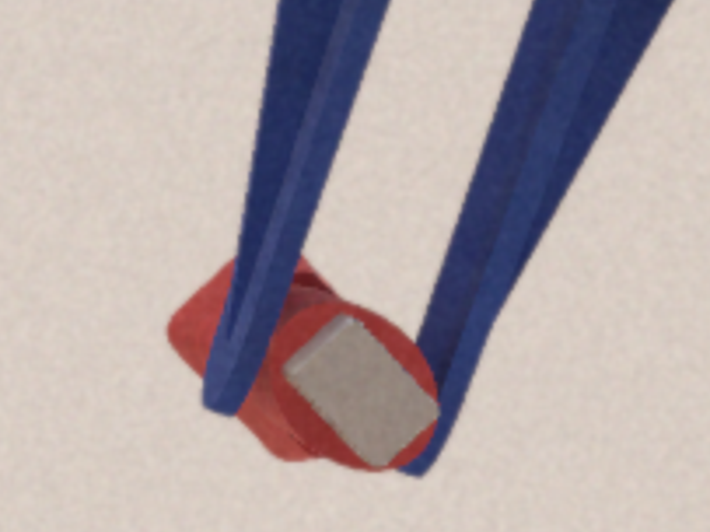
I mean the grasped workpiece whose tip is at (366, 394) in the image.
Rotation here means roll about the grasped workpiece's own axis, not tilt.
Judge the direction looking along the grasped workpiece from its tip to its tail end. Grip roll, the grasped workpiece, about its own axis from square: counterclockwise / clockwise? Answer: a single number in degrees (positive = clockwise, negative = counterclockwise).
28
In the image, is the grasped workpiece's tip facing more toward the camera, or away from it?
Toward
